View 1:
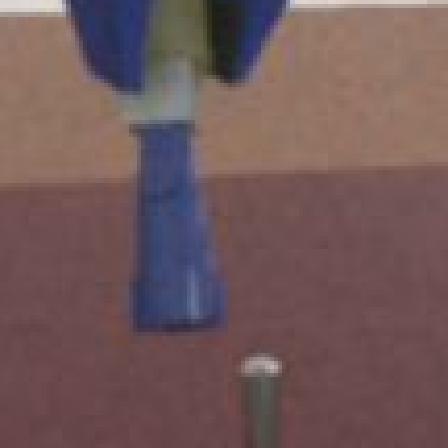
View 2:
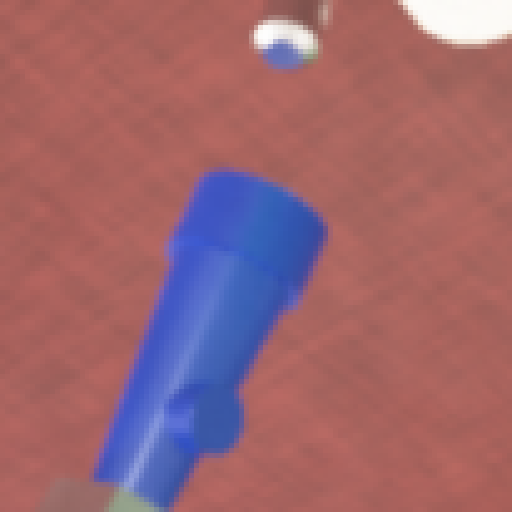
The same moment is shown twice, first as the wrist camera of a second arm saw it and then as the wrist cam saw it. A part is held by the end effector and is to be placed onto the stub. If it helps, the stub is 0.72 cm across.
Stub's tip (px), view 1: (259, 362)
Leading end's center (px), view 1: (179, 327)
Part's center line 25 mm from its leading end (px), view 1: (169, 199)
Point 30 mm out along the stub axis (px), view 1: (250, 196)
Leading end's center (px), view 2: (264, 208)
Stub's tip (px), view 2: (283, 54)
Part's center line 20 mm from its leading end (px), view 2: (196, 353)
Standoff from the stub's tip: 3.5 mm
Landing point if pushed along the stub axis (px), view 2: (269, 187)
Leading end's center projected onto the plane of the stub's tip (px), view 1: (180, 346)

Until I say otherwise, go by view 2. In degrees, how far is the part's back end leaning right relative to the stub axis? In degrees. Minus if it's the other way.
-9.2

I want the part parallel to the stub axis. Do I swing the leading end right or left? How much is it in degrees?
Left, 9.2°

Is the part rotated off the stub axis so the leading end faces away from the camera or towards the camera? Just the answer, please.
Towards

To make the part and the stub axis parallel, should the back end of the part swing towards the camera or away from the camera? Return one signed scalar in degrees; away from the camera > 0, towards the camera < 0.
-17.0

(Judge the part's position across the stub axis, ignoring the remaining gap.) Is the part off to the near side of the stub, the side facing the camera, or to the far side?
far

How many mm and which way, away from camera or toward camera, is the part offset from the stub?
22.1 mm away from the camera.
